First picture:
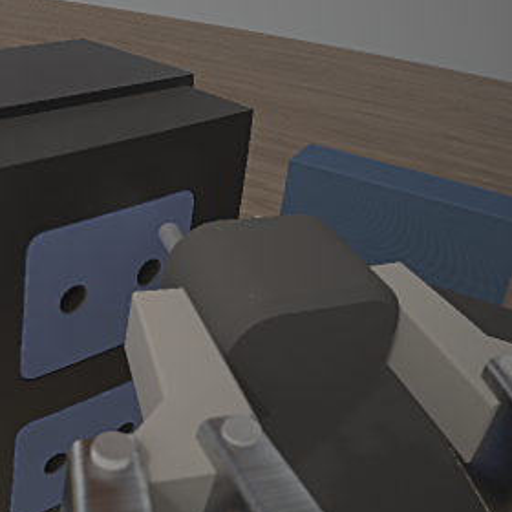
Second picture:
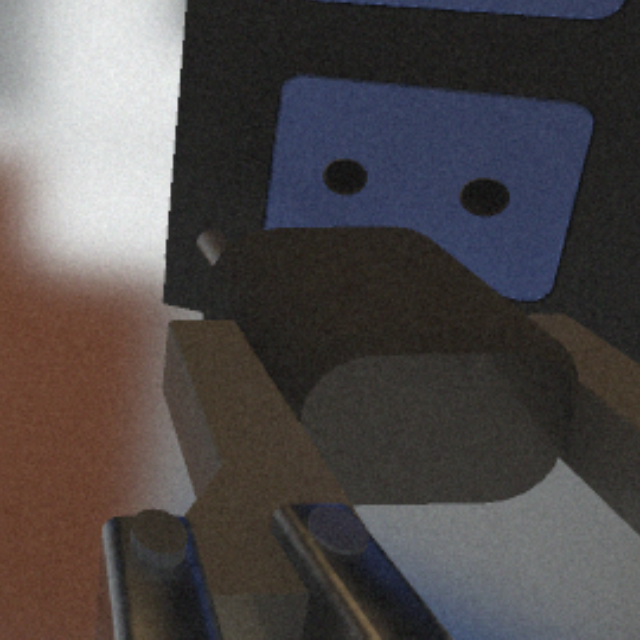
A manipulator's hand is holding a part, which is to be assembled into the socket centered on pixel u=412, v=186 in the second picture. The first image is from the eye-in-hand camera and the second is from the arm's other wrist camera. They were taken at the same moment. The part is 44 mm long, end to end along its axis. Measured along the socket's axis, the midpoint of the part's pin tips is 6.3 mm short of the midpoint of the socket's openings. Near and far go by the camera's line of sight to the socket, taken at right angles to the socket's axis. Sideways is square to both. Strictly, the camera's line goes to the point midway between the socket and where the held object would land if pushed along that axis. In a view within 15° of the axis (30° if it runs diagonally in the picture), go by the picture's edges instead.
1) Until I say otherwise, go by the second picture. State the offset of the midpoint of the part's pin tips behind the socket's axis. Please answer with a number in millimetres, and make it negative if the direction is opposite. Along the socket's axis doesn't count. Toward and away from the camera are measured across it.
+6
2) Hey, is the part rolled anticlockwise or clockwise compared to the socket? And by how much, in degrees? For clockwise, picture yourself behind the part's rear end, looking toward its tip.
0°
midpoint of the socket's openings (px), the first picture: (112, 286)
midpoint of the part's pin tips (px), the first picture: (212, 228)
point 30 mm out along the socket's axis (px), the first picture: (220, 363)
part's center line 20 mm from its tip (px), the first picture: (251, 280)
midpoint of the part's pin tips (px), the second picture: (268, 238)
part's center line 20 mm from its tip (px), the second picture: (327, 308)
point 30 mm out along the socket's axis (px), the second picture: (439, 285)
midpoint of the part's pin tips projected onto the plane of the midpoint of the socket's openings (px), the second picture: (269, 221)
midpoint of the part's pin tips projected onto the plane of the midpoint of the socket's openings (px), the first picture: (190, 216)
